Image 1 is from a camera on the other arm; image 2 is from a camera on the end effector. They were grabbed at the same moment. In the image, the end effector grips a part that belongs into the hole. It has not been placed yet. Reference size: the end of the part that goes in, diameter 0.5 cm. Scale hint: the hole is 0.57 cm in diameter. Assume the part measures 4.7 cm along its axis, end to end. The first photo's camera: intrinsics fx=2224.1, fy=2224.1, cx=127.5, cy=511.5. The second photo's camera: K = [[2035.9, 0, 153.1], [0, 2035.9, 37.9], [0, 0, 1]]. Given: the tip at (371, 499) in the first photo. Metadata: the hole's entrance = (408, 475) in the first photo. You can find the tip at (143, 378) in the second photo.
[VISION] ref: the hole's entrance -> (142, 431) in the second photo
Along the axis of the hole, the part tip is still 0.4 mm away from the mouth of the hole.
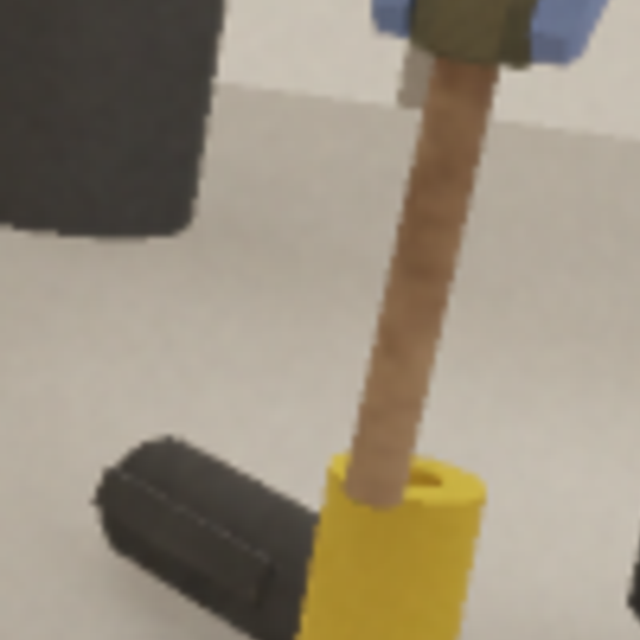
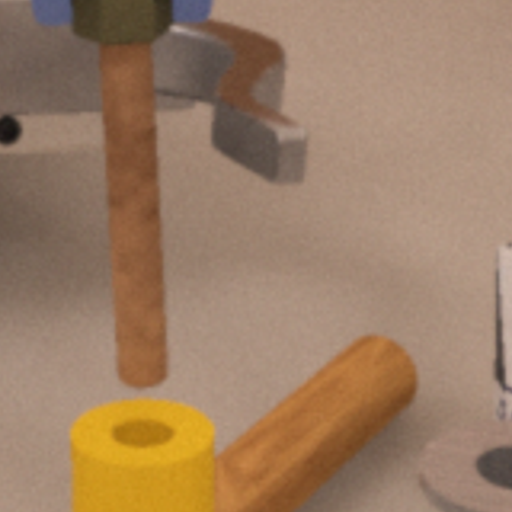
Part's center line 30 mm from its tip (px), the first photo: (453, 125)
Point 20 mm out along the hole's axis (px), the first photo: (451, 241)
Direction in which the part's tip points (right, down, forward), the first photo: [-0.17, 0.93, 0.32]
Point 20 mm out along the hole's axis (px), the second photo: (139, 230)
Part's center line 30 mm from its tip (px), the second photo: (127, 85)
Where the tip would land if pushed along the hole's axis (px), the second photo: (143, 382)
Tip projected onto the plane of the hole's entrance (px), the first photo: (370, 503)

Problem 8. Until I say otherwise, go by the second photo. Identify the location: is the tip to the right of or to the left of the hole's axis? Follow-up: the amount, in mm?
Right, 0.2 mm

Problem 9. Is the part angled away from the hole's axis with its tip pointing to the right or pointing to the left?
Right

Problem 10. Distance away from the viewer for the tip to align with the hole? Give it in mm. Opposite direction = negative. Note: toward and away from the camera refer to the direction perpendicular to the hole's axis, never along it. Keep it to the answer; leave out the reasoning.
-10.2

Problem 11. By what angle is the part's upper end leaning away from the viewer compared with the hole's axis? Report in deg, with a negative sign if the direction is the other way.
0

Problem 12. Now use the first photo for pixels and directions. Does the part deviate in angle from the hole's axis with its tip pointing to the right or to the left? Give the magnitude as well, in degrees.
Left, 2 degrees

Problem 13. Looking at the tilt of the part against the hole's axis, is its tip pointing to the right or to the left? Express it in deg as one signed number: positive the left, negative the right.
2
